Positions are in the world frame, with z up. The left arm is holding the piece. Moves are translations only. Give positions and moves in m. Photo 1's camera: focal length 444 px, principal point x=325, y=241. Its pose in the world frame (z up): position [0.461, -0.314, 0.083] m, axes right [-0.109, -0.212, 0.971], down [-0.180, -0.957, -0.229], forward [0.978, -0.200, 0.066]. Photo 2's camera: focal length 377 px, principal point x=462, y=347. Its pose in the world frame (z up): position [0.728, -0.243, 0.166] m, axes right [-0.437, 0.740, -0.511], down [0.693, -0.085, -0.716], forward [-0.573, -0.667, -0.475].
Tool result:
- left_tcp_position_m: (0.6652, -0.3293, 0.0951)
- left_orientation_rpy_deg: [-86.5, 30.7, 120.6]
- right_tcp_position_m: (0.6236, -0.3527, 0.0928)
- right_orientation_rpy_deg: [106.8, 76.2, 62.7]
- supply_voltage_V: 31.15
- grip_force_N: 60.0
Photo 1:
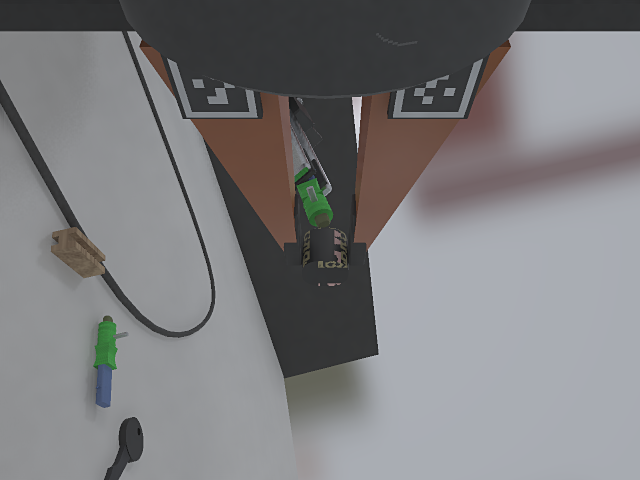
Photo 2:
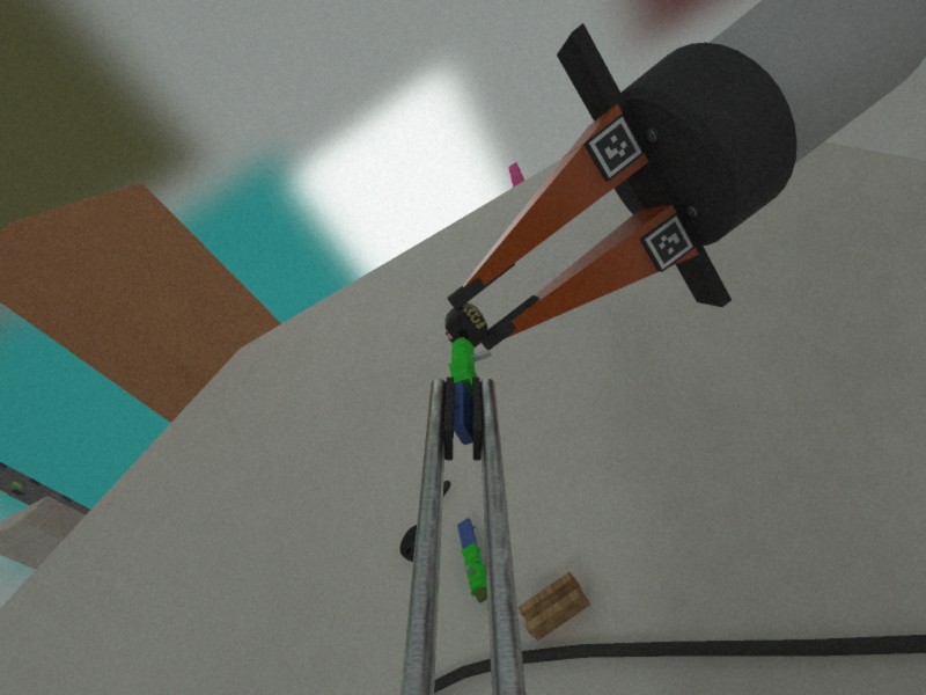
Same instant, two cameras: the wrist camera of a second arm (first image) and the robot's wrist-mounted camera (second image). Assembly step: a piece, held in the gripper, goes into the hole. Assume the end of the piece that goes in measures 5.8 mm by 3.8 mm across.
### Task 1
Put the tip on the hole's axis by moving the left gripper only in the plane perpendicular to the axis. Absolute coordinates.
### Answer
(0.6648, -0.3286, 0.0945)
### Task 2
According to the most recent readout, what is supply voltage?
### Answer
31.15 V
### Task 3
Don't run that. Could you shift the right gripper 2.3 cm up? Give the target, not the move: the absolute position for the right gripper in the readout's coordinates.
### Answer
(0.6236, -0.3527, 0.1158)
